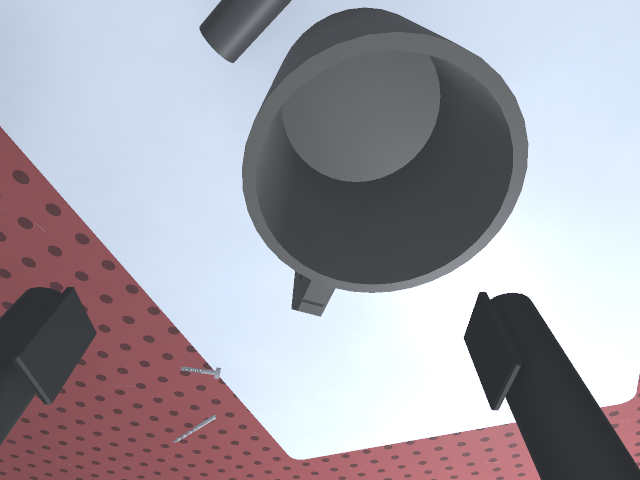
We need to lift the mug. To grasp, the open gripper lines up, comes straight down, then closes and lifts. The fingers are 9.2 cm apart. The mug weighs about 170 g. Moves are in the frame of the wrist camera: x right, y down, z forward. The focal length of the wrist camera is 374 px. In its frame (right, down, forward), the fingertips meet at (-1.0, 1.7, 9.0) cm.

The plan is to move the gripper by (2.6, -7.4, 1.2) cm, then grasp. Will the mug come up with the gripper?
No

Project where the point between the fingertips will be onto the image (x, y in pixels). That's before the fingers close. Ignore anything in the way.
(377, 32)
